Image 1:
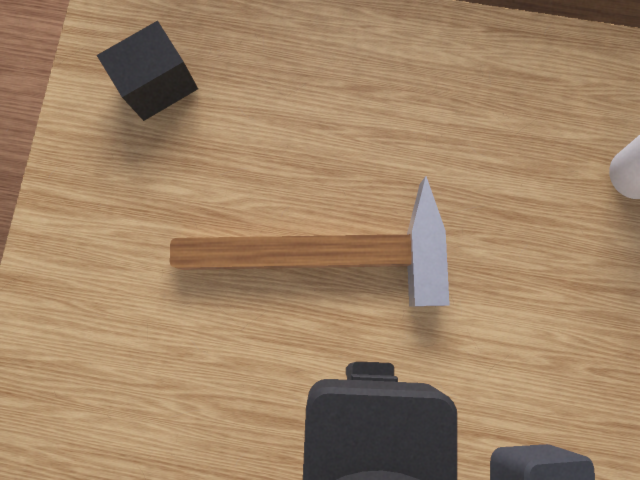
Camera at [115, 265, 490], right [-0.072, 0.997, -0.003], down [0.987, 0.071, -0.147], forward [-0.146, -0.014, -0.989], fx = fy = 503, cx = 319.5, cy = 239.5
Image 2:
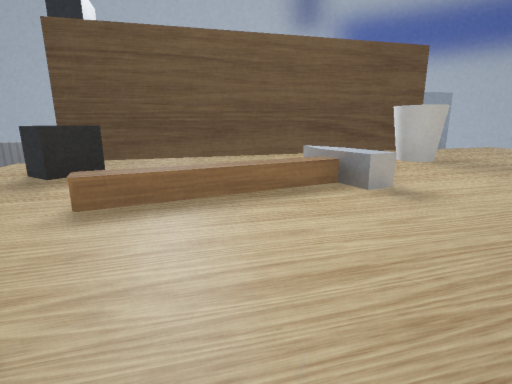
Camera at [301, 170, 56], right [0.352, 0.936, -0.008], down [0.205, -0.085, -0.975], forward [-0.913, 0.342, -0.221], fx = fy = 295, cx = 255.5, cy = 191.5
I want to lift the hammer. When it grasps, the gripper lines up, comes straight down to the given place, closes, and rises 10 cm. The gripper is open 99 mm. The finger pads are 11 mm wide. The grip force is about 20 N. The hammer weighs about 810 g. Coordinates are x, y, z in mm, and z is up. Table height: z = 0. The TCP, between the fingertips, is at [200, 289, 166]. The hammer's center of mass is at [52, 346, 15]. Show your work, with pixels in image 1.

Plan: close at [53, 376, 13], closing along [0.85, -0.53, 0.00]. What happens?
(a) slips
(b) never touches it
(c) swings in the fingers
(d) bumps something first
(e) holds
Open fingertips: [412, 299] and [471, 216]
Their height above the table: 13 mm
Way in: a finger hits the hammer at [414, 299].
Answer: d
